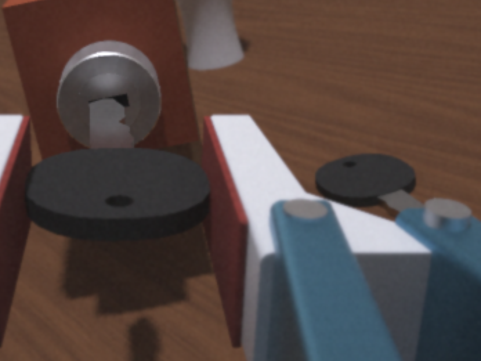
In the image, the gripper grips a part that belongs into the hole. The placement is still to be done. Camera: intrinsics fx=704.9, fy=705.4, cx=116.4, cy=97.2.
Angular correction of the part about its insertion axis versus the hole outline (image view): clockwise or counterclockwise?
counterclockwise

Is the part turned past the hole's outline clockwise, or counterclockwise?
clockwise

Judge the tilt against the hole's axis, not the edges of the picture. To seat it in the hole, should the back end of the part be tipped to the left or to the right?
left

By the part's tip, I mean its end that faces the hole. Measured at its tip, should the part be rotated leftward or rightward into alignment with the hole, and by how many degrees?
Rightward, 2°

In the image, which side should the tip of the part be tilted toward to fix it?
Right

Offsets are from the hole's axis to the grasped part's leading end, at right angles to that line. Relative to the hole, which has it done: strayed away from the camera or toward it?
toward

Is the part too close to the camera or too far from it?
Too close

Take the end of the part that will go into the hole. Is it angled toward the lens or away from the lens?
Away from the lens

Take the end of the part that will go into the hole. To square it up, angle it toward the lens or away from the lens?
Toward the lens
